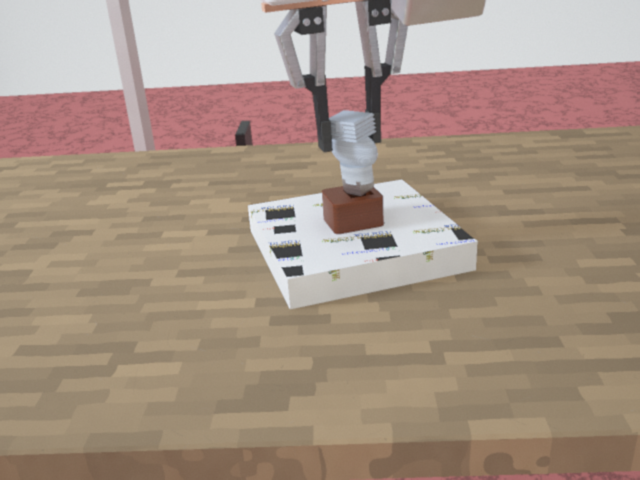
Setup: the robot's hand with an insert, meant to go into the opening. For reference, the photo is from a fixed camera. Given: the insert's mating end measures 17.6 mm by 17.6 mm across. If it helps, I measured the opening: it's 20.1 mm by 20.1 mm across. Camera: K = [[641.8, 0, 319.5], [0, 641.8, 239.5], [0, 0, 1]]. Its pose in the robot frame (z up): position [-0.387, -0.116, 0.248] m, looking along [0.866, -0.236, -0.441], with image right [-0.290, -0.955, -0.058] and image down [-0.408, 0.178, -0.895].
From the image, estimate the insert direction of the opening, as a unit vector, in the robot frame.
[0.00, 0.00, -1.00]
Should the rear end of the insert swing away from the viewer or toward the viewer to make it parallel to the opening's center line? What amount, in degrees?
away, 2°
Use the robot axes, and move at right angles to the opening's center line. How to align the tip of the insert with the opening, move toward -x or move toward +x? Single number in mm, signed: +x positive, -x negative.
3
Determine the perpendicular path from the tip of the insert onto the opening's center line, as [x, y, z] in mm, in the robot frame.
[3.3, -0.2, 0.0]
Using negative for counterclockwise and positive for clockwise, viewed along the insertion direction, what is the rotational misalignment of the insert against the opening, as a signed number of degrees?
-32°
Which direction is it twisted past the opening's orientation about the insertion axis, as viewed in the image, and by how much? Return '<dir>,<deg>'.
counterclockwise,32
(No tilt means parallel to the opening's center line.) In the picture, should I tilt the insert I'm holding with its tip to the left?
Yes
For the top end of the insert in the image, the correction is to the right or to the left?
right
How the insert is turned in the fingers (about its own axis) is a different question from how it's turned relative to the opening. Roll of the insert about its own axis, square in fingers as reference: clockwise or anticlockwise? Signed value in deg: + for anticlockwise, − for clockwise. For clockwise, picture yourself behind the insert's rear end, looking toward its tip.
32
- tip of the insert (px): [359, 190]
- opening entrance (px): [358, 192]
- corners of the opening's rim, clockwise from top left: [342, 189], [365, 185], [374, 194], [350, 198]
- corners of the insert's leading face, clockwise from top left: [346, 193], [358, 185], [372, 188], [361, 196]
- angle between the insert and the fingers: 5°
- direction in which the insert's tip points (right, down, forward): [0.16, 0.87, 0.47]
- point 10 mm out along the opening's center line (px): [358, 180]
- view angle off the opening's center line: 68°
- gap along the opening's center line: 2 mm
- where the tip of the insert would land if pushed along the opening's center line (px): [359, 193]
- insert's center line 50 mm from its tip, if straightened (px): [357, 130]
